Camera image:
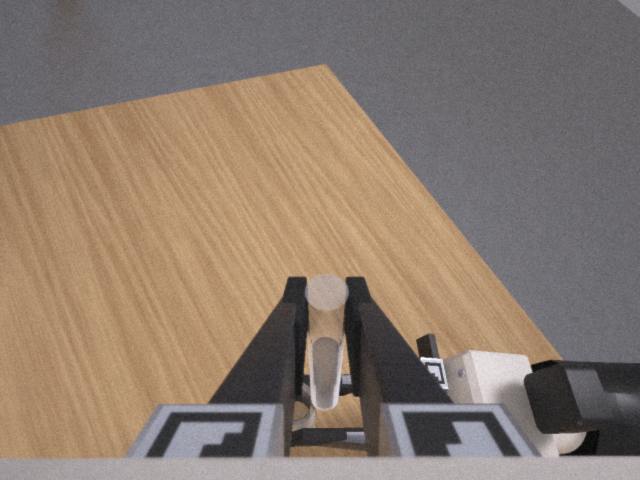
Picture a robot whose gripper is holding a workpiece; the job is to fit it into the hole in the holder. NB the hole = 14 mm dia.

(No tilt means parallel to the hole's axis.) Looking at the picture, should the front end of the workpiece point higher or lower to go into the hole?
higher

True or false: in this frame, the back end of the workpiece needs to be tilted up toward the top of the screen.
False

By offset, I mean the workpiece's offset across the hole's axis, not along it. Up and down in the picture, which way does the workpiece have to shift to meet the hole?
Down

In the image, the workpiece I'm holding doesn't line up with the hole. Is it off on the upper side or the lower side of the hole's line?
upper

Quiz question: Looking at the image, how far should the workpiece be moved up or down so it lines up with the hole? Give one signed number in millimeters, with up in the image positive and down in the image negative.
-1.5 mm

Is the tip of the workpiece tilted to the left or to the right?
The tip is tilted to the right.

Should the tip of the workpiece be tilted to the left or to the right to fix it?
The tip should be tilted to the left.

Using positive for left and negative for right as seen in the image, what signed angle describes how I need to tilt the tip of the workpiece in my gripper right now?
2°

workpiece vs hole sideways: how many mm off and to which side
13.2 mm, right

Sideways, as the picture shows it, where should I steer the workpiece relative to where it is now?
Further left

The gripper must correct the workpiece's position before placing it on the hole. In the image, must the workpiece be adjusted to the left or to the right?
To the left
